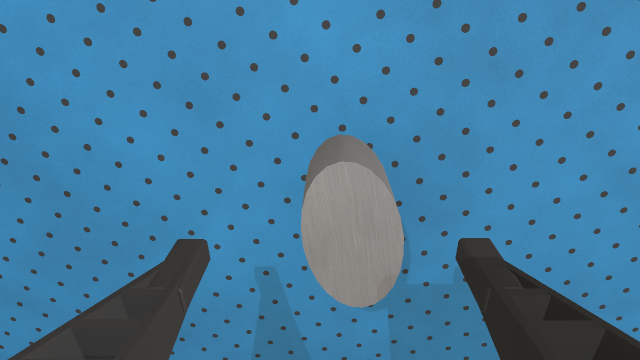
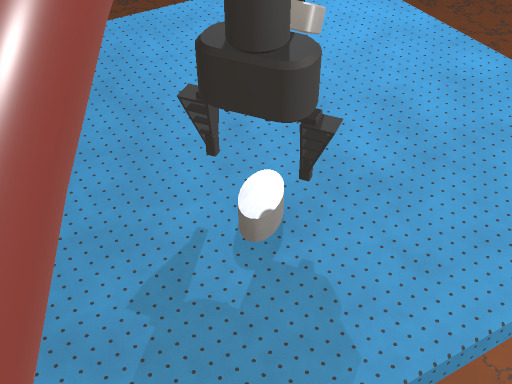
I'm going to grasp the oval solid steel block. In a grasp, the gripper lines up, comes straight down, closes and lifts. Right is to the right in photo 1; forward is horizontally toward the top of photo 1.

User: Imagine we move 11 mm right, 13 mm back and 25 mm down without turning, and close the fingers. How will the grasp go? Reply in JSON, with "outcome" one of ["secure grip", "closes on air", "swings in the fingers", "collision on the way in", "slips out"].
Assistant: {"outcome": "secure grip"}

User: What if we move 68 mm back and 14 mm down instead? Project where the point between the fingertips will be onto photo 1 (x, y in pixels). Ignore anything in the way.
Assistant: [329, 358]

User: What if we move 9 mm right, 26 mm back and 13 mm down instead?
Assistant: [354, 286]
